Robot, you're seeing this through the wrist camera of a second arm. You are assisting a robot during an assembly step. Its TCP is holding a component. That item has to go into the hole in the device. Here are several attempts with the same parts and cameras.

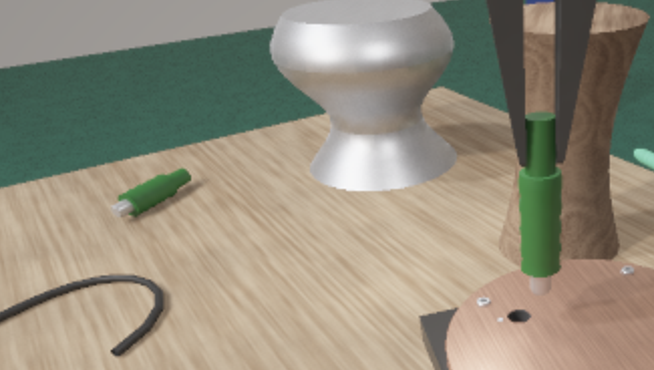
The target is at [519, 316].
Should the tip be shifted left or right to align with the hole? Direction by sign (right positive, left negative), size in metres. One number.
-0.0078

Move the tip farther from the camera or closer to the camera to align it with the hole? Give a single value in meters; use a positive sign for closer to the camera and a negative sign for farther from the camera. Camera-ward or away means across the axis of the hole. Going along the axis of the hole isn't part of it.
-0.0014

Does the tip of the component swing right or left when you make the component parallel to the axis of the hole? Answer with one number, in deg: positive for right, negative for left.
-1

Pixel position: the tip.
[540, 291]

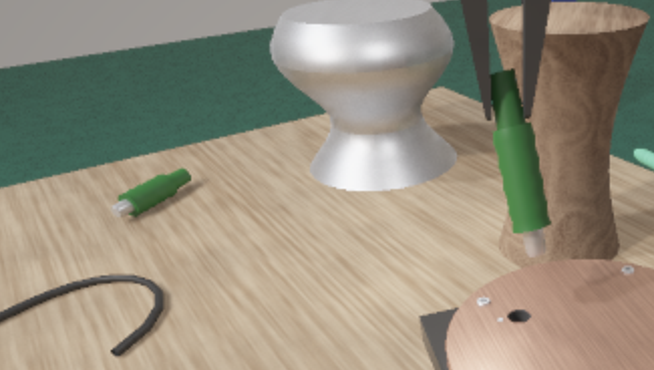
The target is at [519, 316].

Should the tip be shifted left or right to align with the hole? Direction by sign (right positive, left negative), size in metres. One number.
-0.0065

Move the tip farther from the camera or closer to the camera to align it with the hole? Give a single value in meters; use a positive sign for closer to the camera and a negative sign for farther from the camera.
+0.0082

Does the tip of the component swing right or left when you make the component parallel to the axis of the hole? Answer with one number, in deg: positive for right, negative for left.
-12

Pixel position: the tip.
[537, 254]

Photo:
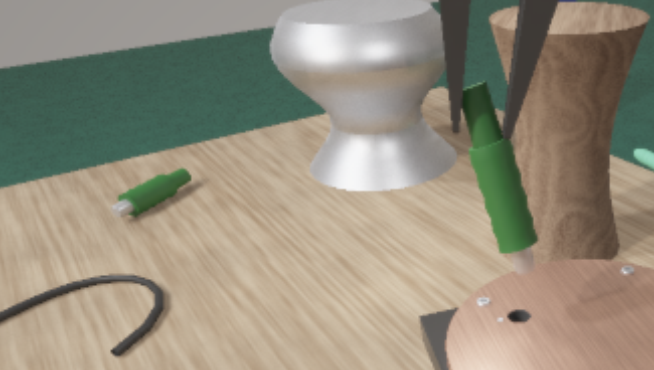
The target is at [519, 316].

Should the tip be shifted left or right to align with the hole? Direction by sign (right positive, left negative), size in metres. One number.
-0.0027

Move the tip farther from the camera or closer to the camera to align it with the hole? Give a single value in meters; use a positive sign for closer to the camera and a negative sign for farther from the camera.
-0.0030

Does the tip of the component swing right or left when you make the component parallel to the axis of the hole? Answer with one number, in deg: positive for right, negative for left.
-16

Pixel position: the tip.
[526, 271]

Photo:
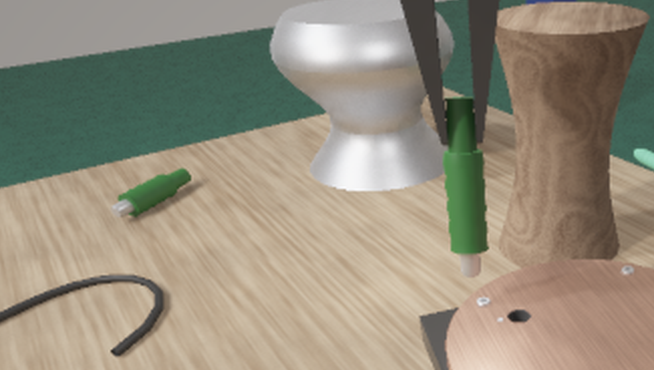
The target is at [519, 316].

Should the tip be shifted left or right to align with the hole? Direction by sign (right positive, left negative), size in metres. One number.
+0.0166

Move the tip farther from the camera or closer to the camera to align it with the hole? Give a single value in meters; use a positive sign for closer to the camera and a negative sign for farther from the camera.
+0.0098

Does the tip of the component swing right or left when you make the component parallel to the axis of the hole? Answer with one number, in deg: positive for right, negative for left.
0

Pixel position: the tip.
[471, 274]

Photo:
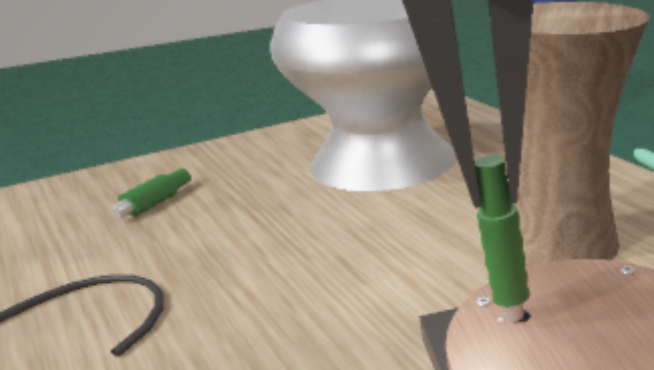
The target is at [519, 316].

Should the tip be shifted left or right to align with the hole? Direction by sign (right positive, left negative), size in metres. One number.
+0.0017

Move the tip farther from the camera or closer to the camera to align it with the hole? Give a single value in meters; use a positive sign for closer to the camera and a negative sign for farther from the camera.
-0.0017

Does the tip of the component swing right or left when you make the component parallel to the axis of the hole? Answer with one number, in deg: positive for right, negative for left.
-7

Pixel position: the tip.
[514, 317]

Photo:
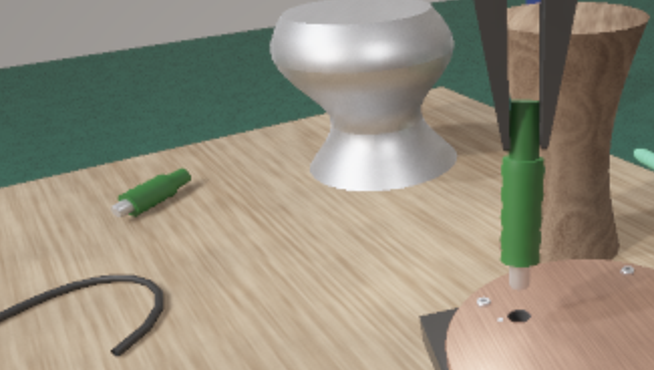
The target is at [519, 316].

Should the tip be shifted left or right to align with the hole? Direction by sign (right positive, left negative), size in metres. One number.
-0.0003

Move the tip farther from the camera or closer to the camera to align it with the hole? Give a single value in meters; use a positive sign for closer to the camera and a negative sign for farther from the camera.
-0.0032

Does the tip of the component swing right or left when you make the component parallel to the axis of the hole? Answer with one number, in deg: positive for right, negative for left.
+2

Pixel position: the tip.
[519, 287]

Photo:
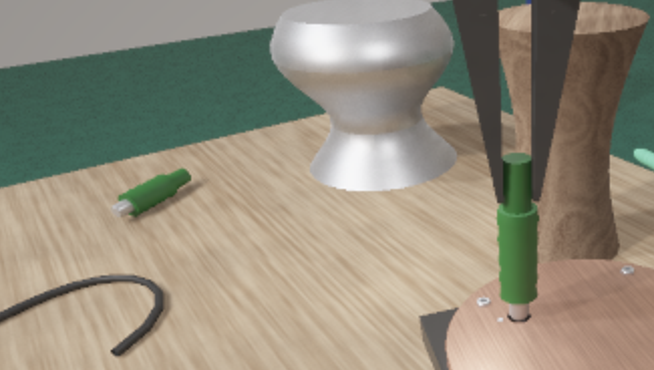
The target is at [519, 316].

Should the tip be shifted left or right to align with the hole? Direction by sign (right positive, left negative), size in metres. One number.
0.0000

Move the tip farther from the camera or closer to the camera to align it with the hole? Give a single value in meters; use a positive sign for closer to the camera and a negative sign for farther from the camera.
0.0000

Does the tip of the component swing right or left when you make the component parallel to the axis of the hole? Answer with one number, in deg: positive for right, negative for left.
0

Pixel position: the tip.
[519, 315]

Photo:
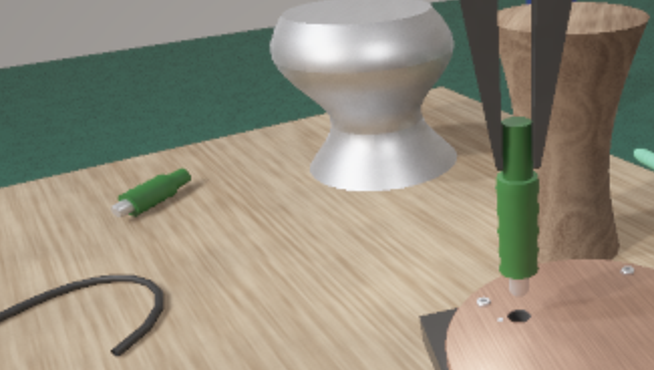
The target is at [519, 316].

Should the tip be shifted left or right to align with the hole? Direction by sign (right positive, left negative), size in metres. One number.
-0.0002

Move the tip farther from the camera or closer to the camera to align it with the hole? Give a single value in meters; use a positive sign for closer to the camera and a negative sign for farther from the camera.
+0.0002

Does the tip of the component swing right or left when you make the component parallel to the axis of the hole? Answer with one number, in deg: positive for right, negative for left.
0

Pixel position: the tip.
[519, 292]
